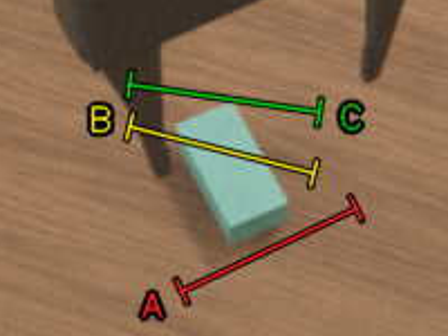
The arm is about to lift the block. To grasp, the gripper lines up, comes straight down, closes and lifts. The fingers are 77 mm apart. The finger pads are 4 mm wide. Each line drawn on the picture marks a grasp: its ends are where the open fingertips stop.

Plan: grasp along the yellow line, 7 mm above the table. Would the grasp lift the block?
Yes.
